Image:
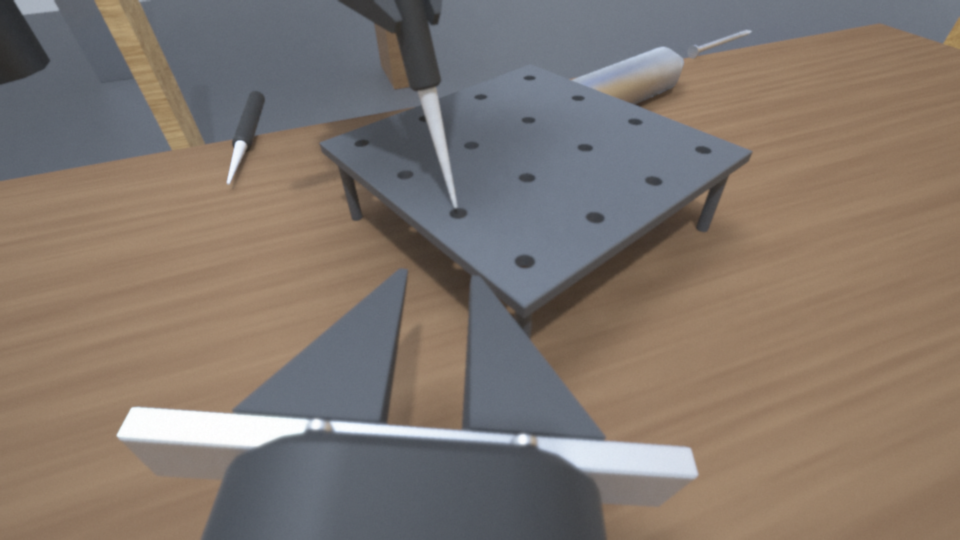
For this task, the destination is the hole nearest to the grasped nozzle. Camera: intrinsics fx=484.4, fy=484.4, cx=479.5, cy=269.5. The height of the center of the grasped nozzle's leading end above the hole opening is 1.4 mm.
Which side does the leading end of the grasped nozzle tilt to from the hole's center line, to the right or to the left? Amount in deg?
Right, 9°

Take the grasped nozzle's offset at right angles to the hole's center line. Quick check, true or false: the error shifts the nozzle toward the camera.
False

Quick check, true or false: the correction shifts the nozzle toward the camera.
True

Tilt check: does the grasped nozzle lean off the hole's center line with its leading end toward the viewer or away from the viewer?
Toward

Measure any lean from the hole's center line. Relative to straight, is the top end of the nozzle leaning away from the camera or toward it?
It leans 15 degrees away from the camera.
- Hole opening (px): [458, 213]
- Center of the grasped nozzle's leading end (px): [455, 207]
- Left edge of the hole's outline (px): [449, 213]
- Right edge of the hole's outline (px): [467, 212]
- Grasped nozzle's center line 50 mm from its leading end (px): [413, 35]
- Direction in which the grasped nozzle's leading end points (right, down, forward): [0.20, 0.86, 0.48]
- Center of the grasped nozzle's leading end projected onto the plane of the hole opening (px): [455, 210]
